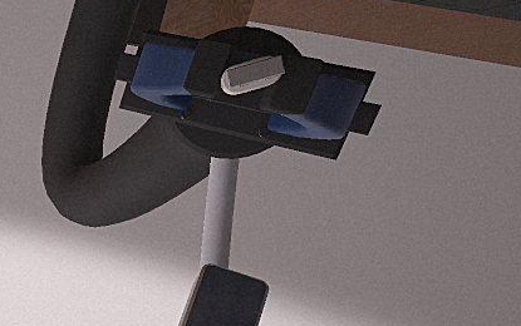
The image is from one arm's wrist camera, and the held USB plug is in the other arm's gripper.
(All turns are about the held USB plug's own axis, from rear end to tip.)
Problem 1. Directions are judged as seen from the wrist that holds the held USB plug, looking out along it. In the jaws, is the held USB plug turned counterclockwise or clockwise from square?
Clockwise
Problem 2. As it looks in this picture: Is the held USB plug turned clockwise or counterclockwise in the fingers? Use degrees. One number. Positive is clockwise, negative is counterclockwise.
-30
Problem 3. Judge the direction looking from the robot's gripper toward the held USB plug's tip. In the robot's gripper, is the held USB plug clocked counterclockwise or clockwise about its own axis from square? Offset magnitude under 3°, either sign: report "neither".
Clockwise
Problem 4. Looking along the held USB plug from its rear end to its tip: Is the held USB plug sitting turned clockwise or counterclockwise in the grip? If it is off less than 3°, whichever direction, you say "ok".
Clockwise
